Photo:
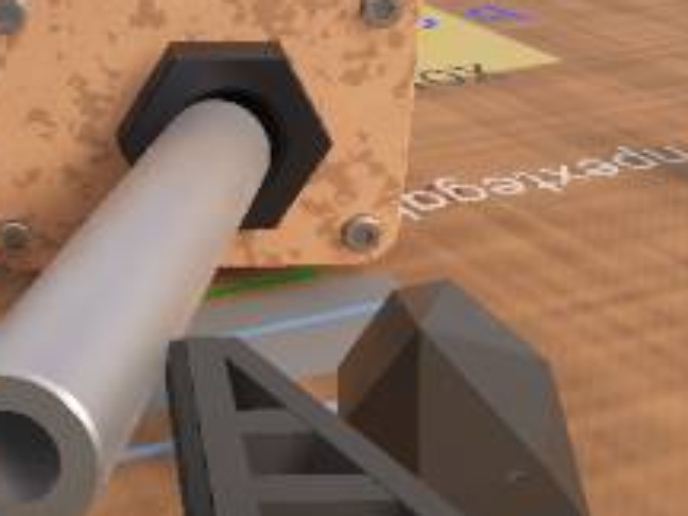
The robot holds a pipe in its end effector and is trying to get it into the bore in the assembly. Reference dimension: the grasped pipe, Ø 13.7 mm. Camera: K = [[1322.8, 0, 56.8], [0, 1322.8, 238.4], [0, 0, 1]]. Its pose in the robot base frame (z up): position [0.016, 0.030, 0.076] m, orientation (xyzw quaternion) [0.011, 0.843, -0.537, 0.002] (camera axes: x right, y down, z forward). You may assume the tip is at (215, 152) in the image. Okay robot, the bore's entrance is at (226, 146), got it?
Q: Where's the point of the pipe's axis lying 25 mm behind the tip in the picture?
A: (175, 212)
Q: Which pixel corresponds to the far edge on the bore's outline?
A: (241, 194)
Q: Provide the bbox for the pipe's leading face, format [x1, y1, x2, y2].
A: [163, 100, 269, 204]
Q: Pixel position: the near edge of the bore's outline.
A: (210, 97)
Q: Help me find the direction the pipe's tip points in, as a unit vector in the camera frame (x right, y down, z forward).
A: [0.29, -0.32, 0.90]
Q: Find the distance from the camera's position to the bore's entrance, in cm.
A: 17.2 cm
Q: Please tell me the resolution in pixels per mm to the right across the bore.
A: 7.8
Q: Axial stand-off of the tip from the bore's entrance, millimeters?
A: 2.2 mm
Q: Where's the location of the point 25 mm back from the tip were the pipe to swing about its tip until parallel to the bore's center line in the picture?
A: (241, 235)
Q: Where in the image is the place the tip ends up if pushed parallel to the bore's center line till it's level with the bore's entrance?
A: (214, 146)
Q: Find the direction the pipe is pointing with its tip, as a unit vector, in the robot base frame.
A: [-0.30, -0.95, -0.09]
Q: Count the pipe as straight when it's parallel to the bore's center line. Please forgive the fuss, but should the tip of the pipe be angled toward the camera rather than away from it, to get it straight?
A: Yes
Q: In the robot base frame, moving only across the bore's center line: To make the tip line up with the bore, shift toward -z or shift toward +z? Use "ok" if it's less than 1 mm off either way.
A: ok
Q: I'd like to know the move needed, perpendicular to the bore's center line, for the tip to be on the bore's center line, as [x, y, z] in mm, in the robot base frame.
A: [-1.6, 0.0, 0.0]
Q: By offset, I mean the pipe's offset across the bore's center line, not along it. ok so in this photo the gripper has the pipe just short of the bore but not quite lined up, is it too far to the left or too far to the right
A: too far to the left
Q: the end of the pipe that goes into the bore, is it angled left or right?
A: right
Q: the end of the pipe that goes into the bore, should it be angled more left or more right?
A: left
